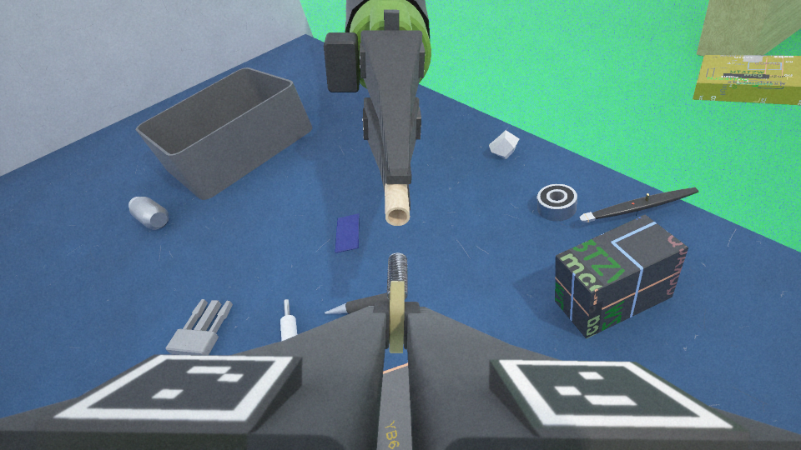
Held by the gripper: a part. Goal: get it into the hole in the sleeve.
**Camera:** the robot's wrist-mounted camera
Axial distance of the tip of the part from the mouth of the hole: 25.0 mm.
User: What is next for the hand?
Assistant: Swing the part's back end 3° right, pivoting on its tip. Shift the part 1.0 mm right and 1.5 mm to the near side. Then push it straight in.
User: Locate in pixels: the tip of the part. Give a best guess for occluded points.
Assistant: [397, 259]
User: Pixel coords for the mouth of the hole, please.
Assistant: [397, 216]
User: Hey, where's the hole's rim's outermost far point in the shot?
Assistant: [398, 223]
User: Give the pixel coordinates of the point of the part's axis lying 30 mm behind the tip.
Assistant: [396, 320]
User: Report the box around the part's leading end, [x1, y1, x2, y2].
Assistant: [388, 252, 407, 265]
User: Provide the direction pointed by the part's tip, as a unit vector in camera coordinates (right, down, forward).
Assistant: [0.01, -0.68, 0.74]
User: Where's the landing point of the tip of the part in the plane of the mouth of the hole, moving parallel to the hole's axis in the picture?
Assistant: [395, 219]
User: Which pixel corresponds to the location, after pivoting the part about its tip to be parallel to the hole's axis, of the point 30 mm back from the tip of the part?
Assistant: [401, 319]
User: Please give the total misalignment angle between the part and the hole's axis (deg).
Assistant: 3°
